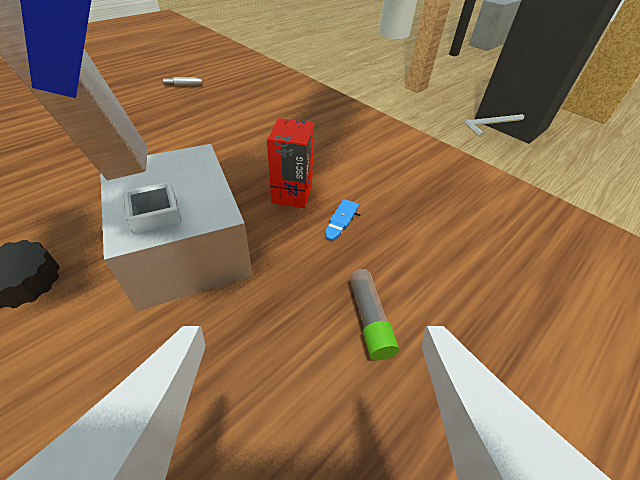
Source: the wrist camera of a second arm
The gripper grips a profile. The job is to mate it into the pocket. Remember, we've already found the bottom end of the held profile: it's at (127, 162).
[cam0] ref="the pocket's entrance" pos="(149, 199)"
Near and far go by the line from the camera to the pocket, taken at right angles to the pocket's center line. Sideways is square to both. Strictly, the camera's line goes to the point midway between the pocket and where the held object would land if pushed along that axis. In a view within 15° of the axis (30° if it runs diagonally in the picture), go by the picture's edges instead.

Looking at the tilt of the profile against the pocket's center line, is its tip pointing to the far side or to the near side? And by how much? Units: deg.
far side, 4 deg
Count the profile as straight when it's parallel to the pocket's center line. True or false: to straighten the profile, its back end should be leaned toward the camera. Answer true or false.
false
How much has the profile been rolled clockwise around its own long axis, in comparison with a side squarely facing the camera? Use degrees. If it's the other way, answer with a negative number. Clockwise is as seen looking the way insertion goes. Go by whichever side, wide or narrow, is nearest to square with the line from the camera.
26
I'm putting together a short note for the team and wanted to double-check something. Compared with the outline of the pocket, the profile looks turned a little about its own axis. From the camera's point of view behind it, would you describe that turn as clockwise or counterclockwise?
Clockwise
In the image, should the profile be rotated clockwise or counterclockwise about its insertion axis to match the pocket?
counterclockwise
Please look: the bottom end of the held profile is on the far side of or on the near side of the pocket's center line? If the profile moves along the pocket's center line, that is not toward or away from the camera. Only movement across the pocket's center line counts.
near side
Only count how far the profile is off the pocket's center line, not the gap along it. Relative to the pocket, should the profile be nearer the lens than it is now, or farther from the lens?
Farther
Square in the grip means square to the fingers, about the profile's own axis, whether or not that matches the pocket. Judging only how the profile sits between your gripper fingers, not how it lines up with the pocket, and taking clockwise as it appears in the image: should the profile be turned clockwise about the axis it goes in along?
No
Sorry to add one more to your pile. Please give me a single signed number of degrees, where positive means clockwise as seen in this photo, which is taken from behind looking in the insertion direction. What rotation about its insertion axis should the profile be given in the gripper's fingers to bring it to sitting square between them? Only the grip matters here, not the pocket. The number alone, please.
-11
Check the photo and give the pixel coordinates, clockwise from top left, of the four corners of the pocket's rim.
(129, 193), (165, 185), (169, 206), (132, 214)
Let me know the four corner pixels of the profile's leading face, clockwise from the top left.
(110, 154), (147, 145), (146, 171), (105, 180)
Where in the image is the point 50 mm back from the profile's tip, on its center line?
(23, 22)
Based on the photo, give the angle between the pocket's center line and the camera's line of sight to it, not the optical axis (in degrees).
53 deg
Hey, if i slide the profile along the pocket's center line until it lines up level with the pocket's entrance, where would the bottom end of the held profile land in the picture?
(147, 210)
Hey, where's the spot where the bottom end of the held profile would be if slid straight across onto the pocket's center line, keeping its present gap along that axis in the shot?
(130, 152)
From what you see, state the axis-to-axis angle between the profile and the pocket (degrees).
12 deg
